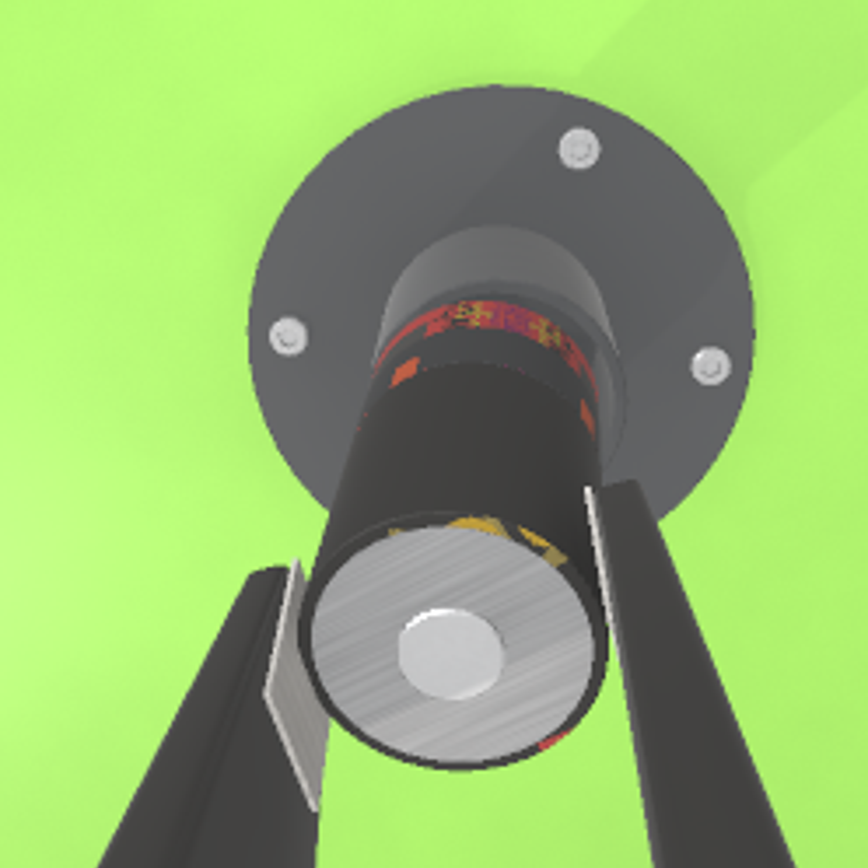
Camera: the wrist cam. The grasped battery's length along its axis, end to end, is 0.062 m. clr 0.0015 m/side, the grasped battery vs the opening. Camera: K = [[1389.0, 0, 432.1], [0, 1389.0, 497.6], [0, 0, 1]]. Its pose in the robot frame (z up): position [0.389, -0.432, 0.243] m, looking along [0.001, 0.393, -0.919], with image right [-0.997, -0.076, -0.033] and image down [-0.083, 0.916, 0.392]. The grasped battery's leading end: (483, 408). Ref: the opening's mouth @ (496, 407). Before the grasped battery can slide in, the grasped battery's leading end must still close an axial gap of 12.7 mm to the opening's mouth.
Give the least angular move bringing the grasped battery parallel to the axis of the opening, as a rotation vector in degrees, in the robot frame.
[6, -3, 0]
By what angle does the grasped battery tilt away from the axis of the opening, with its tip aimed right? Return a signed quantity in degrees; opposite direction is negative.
3
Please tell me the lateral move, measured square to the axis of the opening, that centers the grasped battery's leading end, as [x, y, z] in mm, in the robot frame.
[-2.4, 4.2, 0.0]
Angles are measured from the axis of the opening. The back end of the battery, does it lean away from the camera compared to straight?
Yes
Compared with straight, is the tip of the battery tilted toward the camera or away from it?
The tip is tilted 5° toward the camera.
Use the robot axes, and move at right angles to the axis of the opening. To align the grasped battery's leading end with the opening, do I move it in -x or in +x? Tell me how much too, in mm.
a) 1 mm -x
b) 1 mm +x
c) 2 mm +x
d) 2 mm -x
d
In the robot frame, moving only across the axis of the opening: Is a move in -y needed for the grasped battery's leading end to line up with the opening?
no
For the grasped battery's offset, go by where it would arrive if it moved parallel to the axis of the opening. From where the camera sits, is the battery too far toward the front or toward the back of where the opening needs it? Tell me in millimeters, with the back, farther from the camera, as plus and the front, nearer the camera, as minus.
-4 mm
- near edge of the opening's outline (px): (495, 293)
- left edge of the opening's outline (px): (379, 409)
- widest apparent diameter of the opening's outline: 234 px
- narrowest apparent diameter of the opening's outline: 220 px
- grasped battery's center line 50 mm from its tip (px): (458, 594)
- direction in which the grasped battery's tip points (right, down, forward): [0.09, -0.47, 0.88]
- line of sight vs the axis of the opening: 19 degrees
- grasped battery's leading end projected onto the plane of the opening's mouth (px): (483, 380)
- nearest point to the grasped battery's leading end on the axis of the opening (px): (497, 436)
